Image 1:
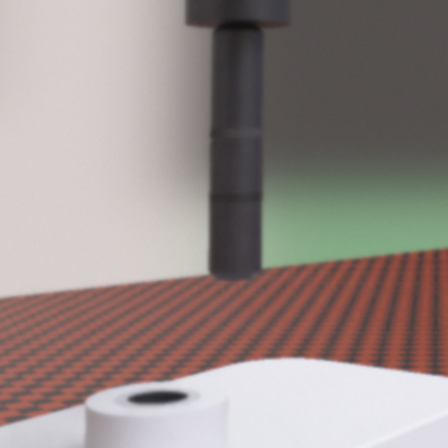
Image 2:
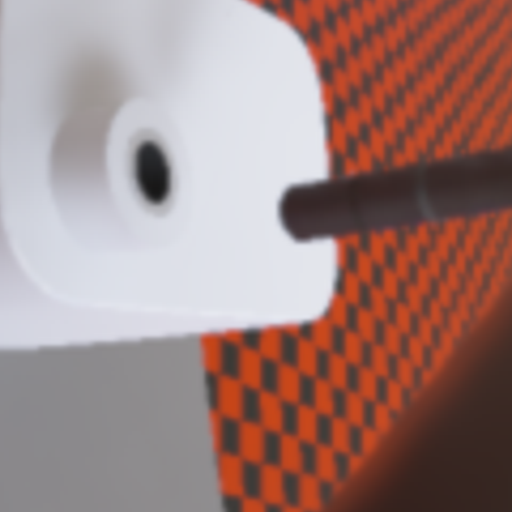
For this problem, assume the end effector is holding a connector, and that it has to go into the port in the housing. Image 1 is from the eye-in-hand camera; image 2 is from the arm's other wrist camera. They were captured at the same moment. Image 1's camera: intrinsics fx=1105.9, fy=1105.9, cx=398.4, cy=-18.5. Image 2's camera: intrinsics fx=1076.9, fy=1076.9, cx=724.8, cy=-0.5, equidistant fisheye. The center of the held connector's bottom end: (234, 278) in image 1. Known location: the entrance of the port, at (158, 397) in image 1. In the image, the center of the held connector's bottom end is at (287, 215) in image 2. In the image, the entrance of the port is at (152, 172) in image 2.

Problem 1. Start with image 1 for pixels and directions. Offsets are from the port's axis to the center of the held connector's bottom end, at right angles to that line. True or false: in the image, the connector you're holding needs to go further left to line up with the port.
True

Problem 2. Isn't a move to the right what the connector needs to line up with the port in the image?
No

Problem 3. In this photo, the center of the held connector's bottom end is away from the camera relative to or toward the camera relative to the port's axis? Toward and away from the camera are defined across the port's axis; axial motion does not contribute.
away

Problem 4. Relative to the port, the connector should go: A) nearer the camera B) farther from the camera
A
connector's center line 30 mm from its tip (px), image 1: (238, 24)
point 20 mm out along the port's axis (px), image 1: (161, 218)
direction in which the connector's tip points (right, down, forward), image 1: [0.01, 0.99, -0.13]
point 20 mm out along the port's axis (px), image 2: (311, 143)
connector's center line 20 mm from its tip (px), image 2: (460, 186)
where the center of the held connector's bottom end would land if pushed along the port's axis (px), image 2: (190, 230)
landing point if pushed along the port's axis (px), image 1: (233, 392)

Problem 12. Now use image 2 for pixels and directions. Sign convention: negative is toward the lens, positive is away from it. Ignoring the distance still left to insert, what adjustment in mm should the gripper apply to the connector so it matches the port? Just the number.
-5.3

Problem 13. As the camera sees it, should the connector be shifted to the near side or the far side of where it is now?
the near side
